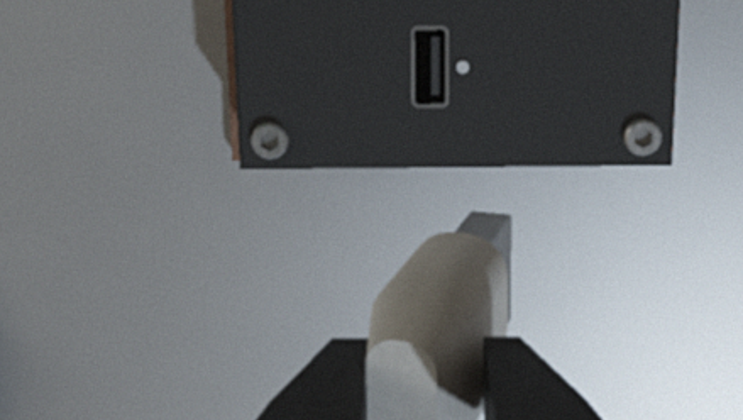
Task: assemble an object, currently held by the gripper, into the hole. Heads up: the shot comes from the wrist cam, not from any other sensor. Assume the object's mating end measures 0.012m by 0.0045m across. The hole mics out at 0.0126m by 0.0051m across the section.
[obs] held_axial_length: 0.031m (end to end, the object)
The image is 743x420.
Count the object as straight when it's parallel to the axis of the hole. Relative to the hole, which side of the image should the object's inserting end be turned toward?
Left
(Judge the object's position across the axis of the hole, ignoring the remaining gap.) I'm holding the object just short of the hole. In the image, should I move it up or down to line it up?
up
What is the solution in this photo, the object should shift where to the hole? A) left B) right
A
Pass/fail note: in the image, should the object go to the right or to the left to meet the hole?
To the left
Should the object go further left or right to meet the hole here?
left
